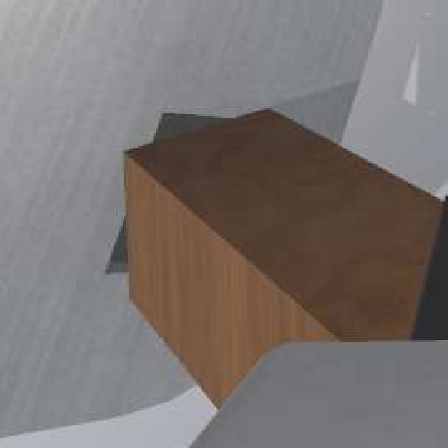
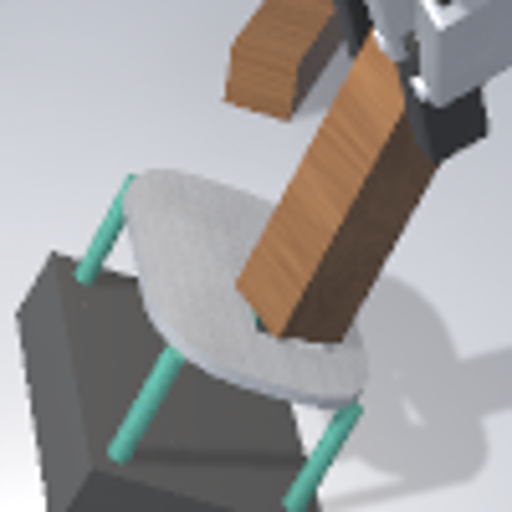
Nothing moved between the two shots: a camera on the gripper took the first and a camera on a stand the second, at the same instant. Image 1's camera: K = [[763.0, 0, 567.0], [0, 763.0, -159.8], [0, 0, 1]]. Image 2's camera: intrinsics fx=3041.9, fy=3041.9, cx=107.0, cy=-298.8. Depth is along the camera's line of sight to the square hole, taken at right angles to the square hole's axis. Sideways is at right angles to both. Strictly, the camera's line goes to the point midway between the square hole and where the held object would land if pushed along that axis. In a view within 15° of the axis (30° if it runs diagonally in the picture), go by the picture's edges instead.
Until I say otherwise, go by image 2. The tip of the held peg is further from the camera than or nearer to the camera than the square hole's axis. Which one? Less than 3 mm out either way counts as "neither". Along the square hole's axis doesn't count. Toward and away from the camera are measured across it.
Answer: neither

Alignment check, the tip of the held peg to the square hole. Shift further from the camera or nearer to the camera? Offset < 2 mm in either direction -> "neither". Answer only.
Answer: neither

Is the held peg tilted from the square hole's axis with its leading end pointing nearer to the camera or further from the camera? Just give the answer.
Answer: nearer

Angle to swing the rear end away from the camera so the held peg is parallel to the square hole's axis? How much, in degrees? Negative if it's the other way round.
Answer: -1.9

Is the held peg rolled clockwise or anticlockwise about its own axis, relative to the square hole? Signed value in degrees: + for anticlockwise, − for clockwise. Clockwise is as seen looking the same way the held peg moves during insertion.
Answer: 21.6

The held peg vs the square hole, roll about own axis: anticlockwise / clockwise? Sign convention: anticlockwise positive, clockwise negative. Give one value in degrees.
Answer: 21.6

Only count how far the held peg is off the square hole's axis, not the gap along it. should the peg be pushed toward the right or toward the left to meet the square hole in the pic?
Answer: toward the right

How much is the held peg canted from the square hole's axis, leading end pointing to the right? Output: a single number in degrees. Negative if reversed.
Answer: 1.0
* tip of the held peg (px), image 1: (203, 197)
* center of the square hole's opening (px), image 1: (209, 192)
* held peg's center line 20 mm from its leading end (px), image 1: (271, 252)
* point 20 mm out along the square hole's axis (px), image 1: (275, 253)
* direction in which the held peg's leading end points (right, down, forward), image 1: [-0.73, 0.00, 0.69]
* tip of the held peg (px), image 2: (287, 314)
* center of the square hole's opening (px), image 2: (289, 316)
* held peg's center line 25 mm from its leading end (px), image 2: (337, 223)
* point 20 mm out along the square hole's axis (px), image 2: (330, 246)
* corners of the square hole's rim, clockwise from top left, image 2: (242, 277), (320, 302), (337, 356), (257, 331)
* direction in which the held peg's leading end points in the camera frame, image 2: [-0.42, 0.86, 0.31]
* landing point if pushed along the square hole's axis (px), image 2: (286, 316)
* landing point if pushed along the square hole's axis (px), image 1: (201, 195)

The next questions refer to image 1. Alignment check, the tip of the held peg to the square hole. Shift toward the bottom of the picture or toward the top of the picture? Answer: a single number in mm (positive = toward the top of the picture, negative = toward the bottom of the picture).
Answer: 0.9
